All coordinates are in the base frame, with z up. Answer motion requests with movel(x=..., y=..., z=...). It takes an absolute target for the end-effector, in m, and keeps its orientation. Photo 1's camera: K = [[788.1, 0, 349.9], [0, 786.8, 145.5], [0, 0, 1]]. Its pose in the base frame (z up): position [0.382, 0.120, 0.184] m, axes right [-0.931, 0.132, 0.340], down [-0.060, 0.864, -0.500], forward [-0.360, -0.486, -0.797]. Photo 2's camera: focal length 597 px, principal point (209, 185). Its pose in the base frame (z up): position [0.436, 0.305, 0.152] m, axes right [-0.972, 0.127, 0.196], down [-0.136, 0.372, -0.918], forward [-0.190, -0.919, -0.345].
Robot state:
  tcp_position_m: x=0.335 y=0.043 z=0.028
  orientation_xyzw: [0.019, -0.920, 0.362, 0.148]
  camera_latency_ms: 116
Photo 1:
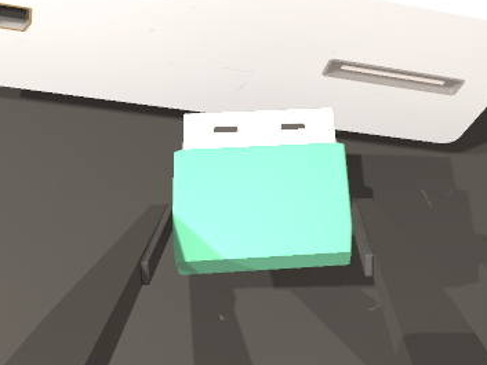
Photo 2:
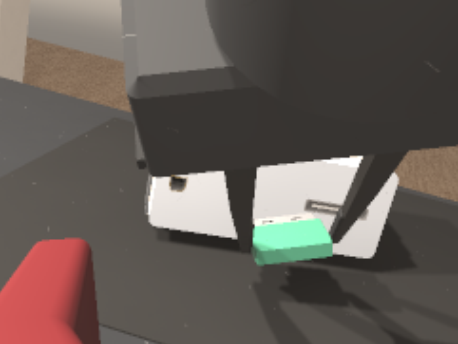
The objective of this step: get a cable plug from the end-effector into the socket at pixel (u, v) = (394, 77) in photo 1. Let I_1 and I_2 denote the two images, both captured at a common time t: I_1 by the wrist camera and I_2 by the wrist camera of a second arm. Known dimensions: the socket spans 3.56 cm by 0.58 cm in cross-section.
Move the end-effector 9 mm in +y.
movel(x=0.335, y=0.052, z=0.028)
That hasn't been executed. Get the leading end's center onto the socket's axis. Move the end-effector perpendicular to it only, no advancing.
movel(x=0.301, y=0.045, z=0.035)
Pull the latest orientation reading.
[0.019, -0.920, 0.362, 0.148]
